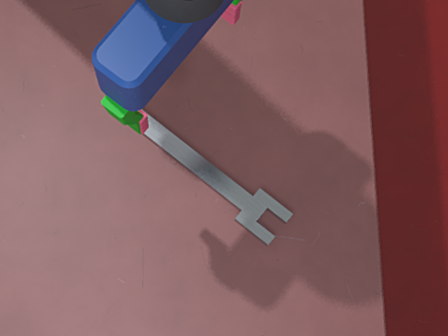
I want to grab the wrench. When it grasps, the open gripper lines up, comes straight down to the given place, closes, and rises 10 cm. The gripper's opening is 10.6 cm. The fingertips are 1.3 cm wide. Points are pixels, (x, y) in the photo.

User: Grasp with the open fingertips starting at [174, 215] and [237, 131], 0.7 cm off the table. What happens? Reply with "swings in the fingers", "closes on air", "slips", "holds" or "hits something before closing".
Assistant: holds
